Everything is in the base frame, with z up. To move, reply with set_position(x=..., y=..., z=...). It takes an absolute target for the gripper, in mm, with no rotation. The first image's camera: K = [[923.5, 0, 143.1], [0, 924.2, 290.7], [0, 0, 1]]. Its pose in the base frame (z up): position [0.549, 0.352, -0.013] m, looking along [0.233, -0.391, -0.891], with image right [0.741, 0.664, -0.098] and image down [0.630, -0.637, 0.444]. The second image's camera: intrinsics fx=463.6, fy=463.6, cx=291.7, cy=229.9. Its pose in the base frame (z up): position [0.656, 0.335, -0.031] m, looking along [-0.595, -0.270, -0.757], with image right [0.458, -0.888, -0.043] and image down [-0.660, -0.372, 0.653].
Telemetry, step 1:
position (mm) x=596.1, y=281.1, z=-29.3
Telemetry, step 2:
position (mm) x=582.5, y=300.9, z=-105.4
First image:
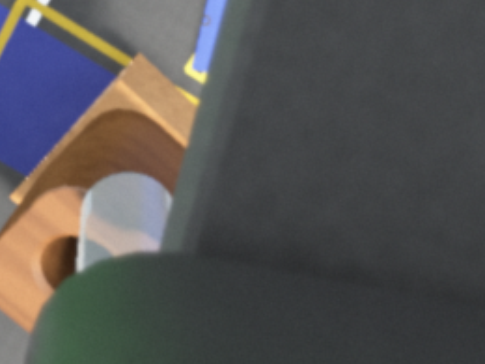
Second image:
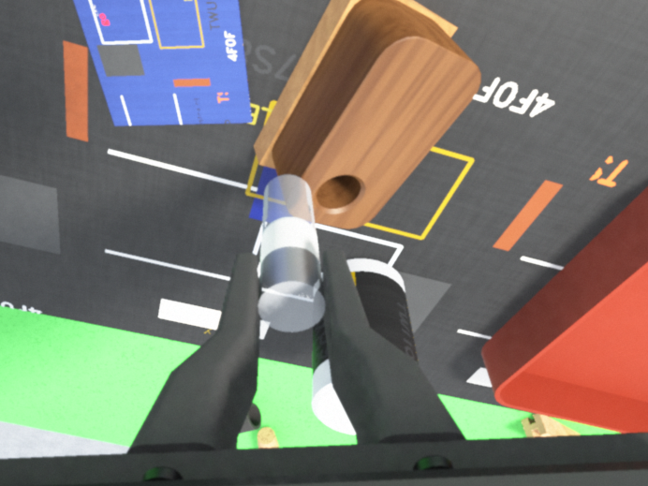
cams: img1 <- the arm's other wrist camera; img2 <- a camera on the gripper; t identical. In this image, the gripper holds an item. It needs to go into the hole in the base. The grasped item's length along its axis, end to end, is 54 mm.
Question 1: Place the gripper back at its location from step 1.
set_position(x=596.1, y=281.1, z=-29.3)
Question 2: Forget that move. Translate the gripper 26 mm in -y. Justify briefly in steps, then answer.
Now at x=582.5, y=300.9, z=-105.4
Move by x=0.0, y=-26.0, z=0.0
x: 582.5 + 0.0 = 582.5
y: 300.9 - 26.0 = 274.9
z: -105.4 + 0.0 = -105.4
=> set_position(x=582.5, y=274.9, z=-105.4)
